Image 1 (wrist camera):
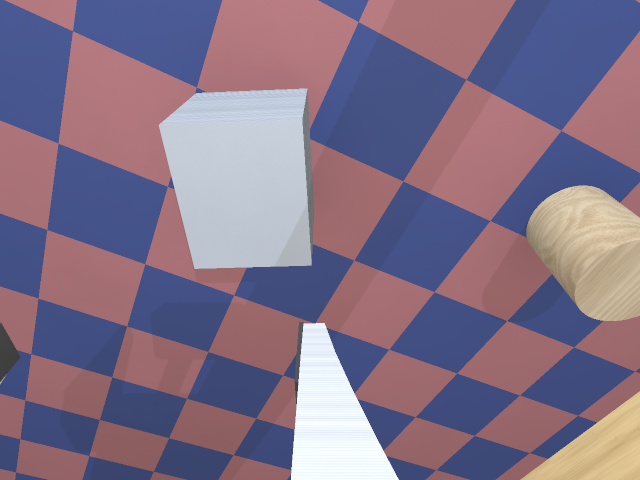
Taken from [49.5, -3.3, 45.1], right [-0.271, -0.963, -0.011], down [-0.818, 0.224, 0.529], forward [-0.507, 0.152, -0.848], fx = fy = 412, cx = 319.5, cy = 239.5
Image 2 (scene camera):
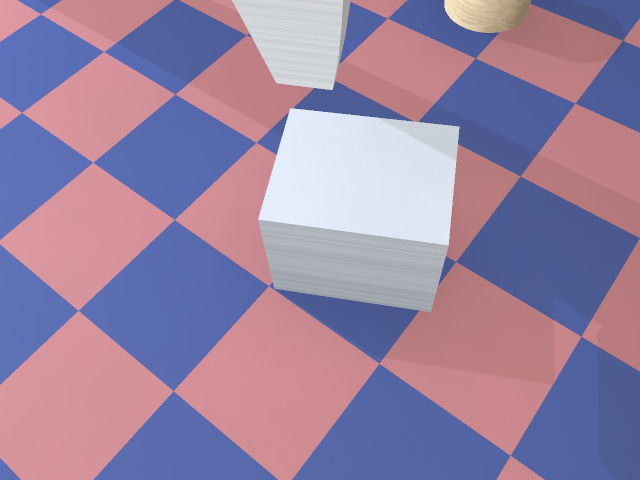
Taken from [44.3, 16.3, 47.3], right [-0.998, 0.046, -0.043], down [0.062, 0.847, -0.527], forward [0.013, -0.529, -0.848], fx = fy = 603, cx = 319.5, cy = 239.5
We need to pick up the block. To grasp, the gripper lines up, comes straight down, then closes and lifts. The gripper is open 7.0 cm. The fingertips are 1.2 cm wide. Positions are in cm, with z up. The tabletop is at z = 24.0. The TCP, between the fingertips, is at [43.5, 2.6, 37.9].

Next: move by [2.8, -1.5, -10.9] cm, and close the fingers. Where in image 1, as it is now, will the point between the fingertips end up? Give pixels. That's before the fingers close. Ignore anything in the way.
[245, 99]

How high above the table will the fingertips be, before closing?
3.1 cm

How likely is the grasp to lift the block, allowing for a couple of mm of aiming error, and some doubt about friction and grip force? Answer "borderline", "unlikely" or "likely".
likely

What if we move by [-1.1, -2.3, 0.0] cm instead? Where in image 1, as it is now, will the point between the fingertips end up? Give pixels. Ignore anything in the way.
[260, 354]

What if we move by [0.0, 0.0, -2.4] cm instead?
[184, 278]
